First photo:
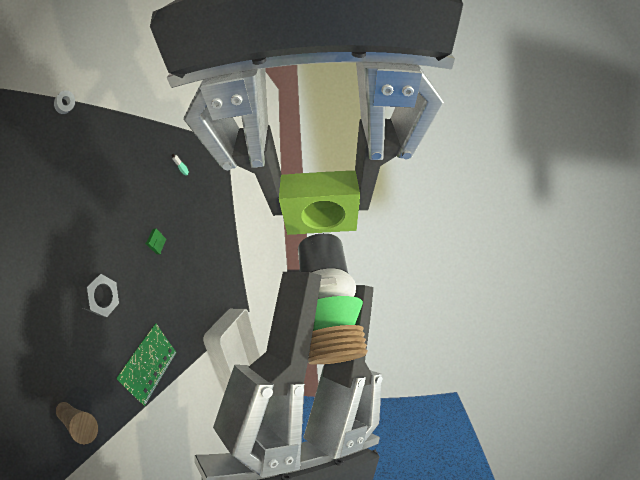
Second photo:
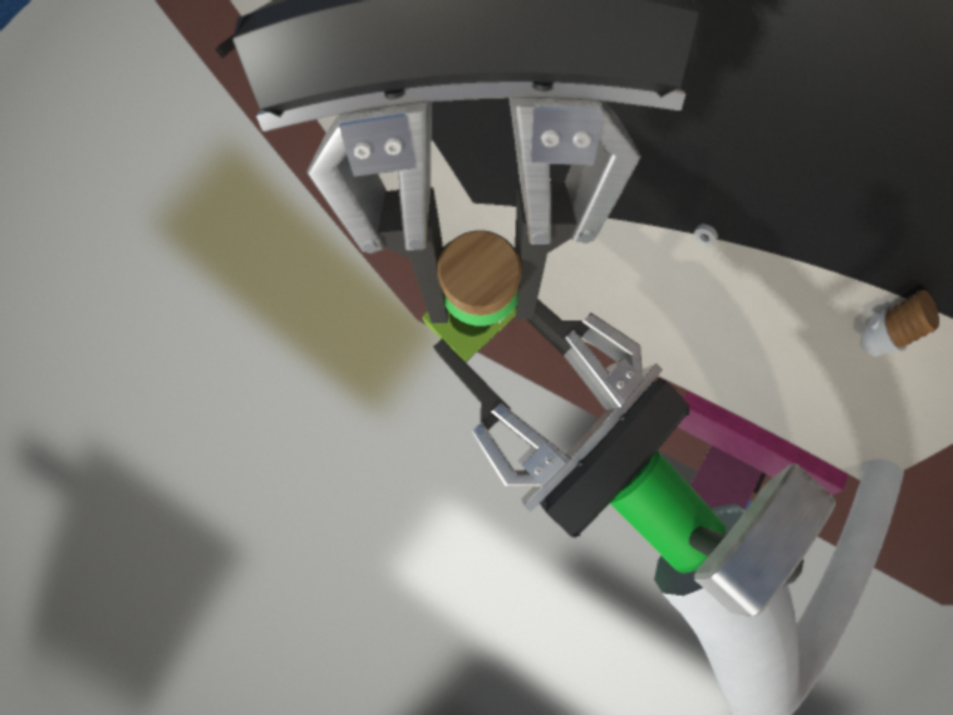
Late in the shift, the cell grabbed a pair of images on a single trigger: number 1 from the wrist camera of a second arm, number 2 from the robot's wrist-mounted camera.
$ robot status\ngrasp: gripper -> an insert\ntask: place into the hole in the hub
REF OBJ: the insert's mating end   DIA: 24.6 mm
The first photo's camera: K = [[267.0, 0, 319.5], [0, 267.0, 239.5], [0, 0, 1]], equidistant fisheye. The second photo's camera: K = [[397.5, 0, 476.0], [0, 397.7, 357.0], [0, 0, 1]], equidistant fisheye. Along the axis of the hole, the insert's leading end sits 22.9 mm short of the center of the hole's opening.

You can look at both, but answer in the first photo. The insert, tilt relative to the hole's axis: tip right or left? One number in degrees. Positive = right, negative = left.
-5
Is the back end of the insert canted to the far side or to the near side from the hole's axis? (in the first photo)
far side
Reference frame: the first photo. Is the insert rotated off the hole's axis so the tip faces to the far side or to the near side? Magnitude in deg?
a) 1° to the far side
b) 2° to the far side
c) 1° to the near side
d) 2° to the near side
d
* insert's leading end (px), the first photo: [319, 245]
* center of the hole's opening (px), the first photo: [323, 216]
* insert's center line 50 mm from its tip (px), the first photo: [333, 335]
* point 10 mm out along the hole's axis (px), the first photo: [324, 229]
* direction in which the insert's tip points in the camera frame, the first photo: [-0.13, -0.83, 0.54]
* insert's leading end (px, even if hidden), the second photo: [482, 301]
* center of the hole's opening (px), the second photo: [472, 312]
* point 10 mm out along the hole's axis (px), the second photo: [473, 308]
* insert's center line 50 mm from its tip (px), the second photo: [480, 276]
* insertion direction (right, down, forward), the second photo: [-0.06, 0.08, 0.99]
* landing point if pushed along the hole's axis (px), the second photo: [478, 311]
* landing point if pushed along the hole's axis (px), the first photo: [318, 213]
